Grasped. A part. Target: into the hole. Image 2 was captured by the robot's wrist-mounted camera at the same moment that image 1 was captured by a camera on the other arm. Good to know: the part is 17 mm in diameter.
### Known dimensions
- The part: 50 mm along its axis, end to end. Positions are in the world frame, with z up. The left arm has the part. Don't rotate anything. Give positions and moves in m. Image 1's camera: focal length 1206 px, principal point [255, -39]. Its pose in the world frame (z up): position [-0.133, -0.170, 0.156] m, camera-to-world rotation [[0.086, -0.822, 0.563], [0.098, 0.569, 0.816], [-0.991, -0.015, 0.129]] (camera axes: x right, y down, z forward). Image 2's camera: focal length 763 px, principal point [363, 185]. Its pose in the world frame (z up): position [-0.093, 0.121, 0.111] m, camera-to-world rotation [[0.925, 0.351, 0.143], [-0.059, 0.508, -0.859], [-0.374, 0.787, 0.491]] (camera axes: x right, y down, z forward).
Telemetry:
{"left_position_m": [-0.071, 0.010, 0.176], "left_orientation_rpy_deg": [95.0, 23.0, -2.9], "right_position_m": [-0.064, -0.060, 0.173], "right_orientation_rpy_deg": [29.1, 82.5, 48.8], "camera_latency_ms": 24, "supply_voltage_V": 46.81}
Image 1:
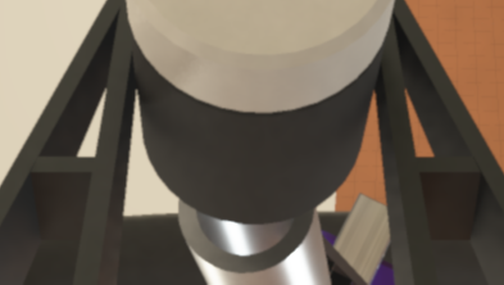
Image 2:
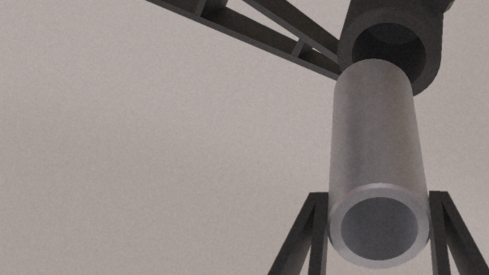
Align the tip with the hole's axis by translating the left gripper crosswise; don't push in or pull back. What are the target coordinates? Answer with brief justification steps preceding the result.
Now at [-0.071, 0.010, 0.176]
Move by [0.002, 0.000, 0.000]
x: -0.071 + 0.002 = -0.069
y: 0.010 + 0.000 = 0.010
z: 0.176 + 0.000 = 0.176
Final answer: [-0.069, 0.010, 0.176]

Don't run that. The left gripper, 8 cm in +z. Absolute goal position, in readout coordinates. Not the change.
[-0.071, 0.010, 0.256]
